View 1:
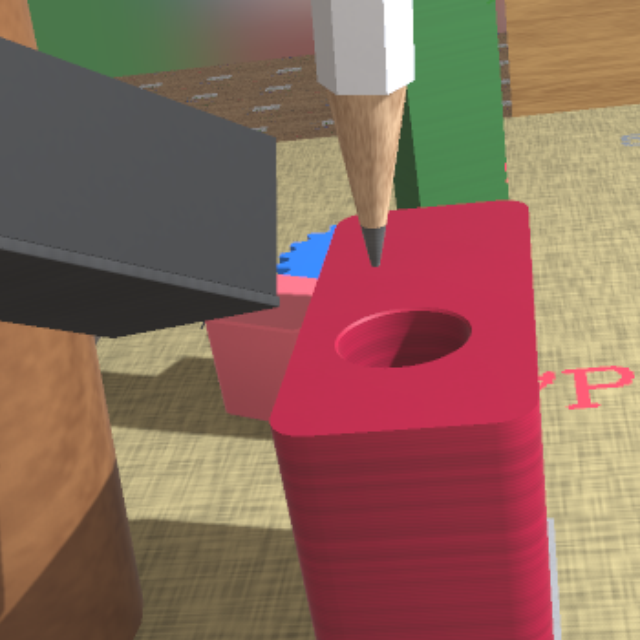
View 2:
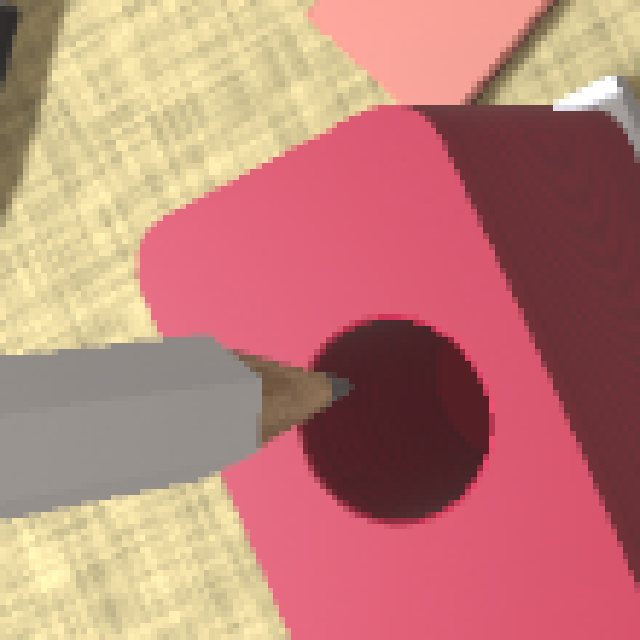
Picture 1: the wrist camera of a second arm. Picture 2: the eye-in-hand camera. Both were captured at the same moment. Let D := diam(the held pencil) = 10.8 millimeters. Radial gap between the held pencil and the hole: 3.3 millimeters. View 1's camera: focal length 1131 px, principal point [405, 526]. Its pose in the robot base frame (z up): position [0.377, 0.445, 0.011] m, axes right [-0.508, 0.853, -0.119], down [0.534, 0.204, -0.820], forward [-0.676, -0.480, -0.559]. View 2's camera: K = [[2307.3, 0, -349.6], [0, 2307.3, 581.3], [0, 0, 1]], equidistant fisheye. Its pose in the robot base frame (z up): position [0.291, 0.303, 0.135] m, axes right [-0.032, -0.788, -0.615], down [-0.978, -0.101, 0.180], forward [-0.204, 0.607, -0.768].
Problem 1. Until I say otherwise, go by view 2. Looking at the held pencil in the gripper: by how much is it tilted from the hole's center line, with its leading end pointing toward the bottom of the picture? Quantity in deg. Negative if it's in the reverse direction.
+4
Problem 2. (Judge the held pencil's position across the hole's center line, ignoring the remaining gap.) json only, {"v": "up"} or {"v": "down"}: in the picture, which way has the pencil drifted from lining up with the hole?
{"v": "up"}
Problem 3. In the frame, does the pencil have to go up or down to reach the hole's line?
It has to go down in the frame.
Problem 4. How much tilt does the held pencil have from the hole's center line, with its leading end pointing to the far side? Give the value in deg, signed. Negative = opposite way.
-6
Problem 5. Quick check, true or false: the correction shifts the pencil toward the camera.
False
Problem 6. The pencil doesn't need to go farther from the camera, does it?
Yes, it does.
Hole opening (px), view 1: [402, 336]
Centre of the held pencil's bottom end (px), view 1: [375, 265]
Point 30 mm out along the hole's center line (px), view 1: [371, 98]
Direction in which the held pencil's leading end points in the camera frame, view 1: [0.03, 0.78, 0.63]
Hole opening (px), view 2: [393, 420]
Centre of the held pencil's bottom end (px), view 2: [345, 386]
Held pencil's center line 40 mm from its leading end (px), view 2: [64, 429]
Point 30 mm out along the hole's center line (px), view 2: [256, 469]
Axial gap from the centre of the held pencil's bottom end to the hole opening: 11 mm
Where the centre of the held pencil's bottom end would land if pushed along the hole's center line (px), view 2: [392, 371]
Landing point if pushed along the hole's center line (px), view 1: [387, 350]
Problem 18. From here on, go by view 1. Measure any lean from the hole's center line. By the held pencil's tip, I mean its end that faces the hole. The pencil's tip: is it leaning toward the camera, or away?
away
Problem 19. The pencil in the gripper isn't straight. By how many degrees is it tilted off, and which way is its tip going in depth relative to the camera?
5°, tip away from the camera
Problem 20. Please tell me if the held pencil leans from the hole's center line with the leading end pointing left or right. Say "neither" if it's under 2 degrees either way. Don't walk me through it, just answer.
Left
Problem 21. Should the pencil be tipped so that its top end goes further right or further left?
left
